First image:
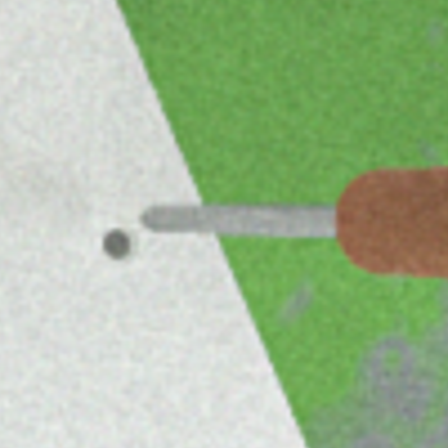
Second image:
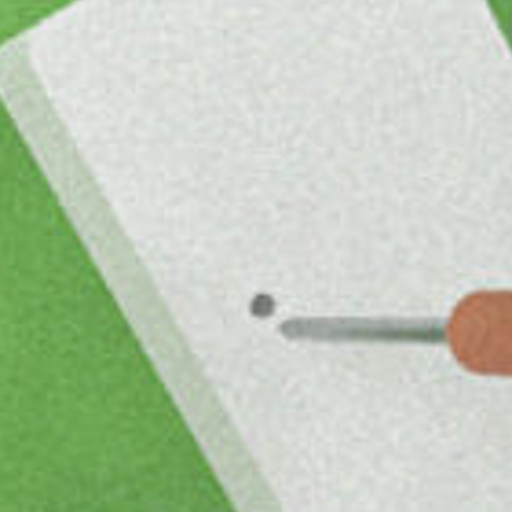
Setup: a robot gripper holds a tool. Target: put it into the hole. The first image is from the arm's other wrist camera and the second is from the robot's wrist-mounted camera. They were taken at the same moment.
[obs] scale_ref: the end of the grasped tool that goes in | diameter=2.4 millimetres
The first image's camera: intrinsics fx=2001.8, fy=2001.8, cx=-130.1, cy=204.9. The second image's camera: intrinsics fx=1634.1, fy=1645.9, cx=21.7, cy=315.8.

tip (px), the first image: (138,217)
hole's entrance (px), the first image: (120,244)
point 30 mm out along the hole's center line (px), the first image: (327,223)
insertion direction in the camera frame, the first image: [-0.39, 0.07, 0.92]
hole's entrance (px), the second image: (265,306)
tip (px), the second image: (277,328)
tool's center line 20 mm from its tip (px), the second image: (368,330)
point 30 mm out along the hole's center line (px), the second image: (370,333)
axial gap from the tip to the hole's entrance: 3.4 mm
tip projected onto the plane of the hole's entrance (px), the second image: (267,325)
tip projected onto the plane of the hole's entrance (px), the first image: (118,220)
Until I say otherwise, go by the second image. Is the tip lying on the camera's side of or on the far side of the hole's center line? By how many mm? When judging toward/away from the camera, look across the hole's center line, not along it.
0.8 mm to the far side
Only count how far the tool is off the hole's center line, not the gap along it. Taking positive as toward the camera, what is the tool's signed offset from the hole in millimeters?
-0.8 mm
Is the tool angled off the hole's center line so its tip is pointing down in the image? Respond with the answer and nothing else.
yes
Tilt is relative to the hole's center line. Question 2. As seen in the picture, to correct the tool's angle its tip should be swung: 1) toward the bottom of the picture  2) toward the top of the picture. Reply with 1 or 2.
2
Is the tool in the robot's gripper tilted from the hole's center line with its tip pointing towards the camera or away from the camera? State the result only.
towards
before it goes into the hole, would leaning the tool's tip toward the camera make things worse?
yes
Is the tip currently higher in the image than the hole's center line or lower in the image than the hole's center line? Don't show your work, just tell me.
lower
